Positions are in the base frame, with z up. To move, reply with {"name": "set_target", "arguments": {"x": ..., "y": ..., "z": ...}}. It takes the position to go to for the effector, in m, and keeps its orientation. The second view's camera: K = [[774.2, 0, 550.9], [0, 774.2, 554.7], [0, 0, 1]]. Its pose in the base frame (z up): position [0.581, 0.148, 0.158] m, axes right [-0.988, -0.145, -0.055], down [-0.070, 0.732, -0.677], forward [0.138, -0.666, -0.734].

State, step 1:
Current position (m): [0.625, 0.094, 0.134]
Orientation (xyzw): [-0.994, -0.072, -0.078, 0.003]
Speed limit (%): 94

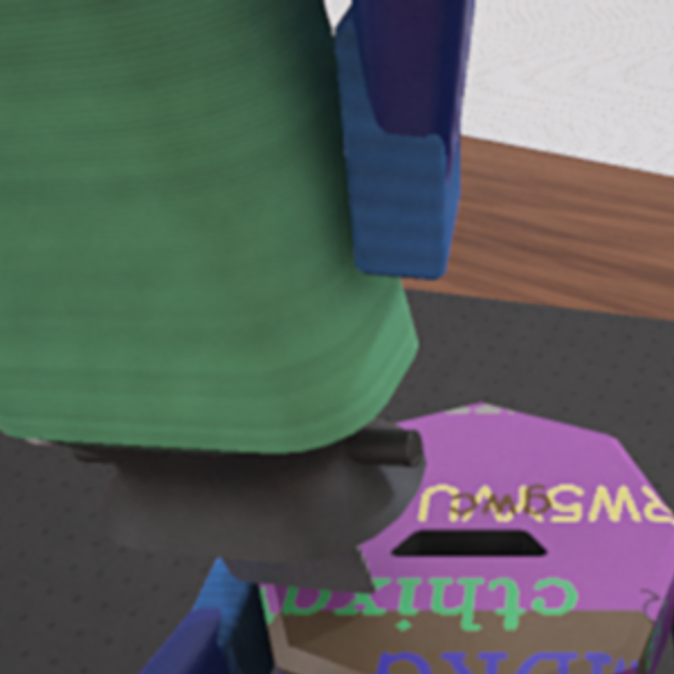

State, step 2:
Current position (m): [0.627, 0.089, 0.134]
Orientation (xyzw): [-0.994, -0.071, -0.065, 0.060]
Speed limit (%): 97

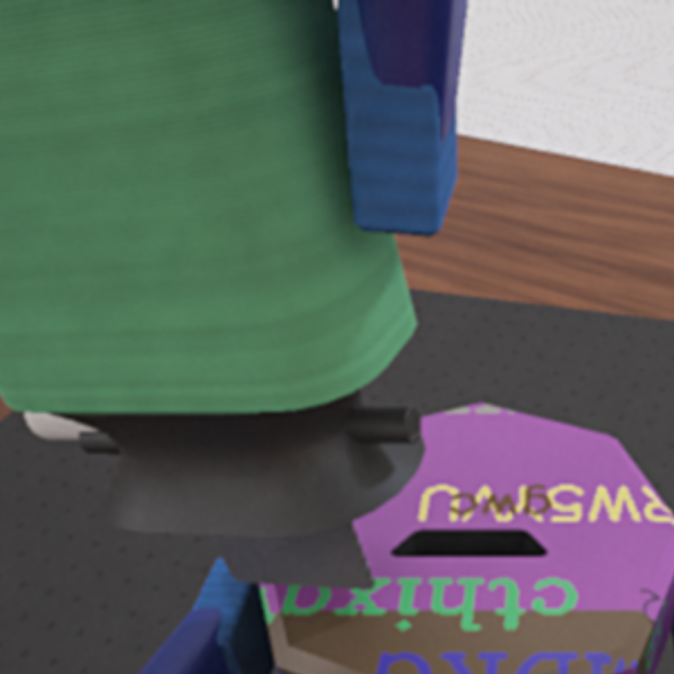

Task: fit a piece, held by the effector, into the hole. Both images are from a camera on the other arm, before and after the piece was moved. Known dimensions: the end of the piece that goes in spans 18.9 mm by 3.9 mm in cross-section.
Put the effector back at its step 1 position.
{"name": "set_target", "arguments": {"x": 0.625, "y": 0.094, "z": 0.134}}

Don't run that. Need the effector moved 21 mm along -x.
{"name": "set_target", "arguments": {"x": 0.606, "y": 0.089, "z": 0.134}}
